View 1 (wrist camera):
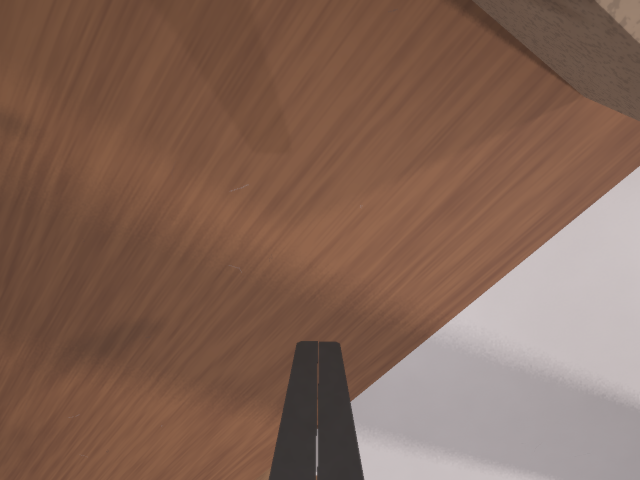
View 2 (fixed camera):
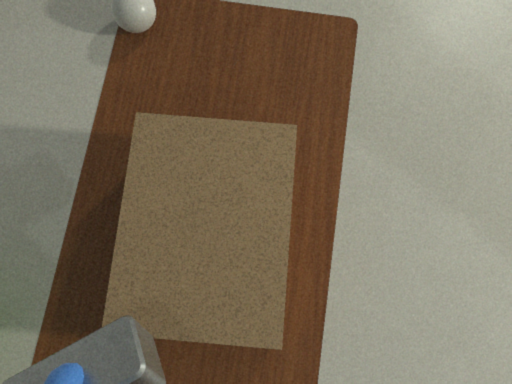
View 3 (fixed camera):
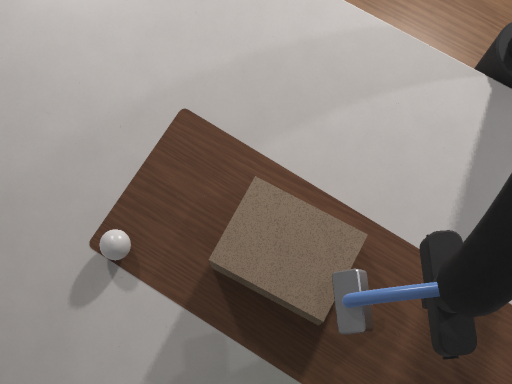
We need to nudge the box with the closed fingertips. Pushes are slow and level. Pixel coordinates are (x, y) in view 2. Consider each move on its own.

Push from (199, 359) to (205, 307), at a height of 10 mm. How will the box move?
It slides along with almost no turn.

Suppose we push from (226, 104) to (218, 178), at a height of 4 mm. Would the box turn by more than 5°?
No.

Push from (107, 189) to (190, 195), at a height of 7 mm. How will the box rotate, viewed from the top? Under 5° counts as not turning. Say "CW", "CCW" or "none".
CW

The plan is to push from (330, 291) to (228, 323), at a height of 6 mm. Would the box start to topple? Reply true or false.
false

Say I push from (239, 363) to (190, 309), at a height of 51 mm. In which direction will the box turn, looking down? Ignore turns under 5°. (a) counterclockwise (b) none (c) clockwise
c

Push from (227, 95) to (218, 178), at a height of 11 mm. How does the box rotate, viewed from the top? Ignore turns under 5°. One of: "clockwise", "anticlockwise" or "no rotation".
no rotation

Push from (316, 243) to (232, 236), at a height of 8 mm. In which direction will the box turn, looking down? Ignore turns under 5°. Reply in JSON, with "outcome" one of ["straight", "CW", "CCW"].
{"outcome": "straight"}

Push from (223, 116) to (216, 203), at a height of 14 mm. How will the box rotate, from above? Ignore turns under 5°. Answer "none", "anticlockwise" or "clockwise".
none
